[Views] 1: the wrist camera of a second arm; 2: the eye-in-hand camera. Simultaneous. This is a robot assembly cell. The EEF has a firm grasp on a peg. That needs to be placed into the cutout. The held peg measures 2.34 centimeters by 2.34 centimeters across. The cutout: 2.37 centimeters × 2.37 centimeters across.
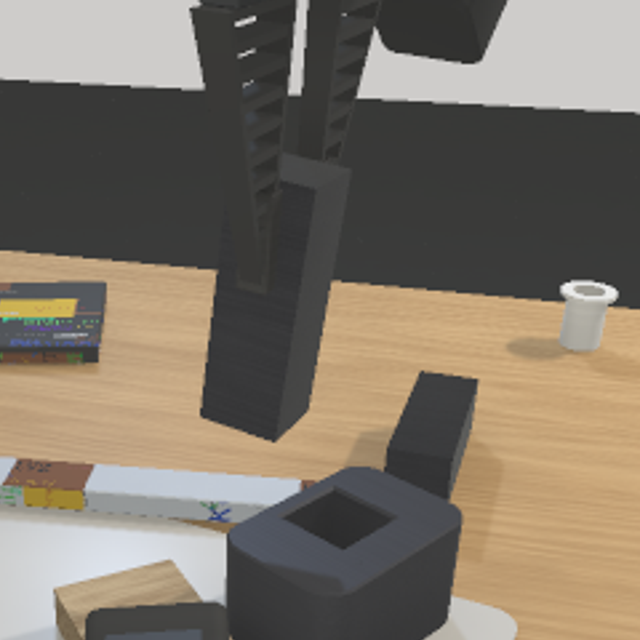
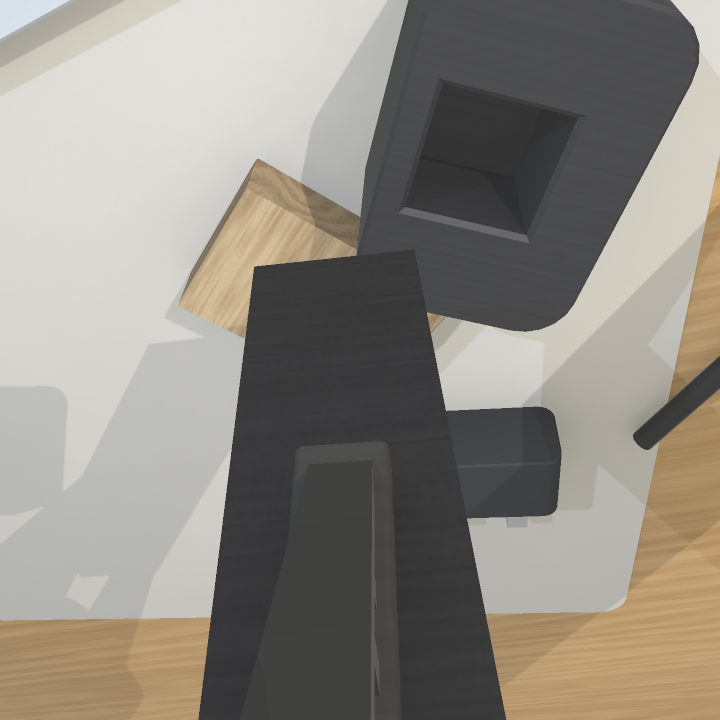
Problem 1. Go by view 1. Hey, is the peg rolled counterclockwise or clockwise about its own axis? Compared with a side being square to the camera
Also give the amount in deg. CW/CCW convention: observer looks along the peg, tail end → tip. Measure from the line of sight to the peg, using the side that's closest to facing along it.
22° clockwise
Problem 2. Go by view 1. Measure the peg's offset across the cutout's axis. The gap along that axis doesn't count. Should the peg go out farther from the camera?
No
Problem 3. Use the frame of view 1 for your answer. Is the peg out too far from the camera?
Yes
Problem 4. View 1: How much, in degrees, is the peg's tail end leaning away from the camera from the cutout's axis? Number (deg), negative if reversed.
-1
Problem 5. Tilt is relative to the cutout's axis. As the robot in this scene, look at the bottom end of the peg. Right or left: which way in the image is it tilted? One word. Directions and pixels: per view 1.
left
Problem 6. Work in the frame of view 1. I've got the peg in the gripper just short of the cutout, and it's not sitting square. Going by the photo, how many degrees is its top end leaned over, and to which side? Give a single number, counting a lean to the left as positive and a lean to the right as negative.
-6°
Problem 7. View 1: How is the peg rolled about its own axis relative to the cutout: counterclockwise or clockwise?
counterclockwise
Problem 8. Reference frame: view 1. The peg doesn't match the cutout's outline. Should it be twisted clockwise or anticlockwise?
clockwise
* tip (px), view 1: (254, 414)
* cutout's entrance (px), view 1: (338, 516)
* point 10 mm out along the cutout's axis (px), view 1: (340, 487)
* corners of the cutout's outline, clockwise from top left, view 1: (281, 515), (333, 487), (395, 517), (343, 547)
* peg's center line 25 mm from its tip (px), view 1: (266, 333)
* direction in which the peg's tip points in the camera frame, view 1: [-0.10, 0.84, 0.54]
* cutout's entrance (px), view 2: (487, 167)
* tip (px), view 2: (343, 322)
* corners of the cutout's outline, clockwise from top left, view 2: (442, 85), (579, 120), (526, 237), (404, 209)
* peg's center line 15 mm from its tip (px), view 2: (345, 386)
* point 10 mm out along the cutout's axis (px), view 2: (492, 195)
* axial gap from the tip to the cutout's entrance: 31.7 mm
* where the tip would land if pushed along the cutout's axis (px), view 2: (354, 216)
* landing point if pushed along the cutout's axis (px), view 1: (251, 508)
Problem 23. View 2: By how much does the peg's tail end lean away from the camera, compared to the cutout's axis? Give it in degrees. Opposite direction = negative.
-2
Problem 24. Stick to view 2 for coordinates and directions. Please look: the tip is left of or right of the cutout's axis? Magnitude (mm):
24.1 mm left
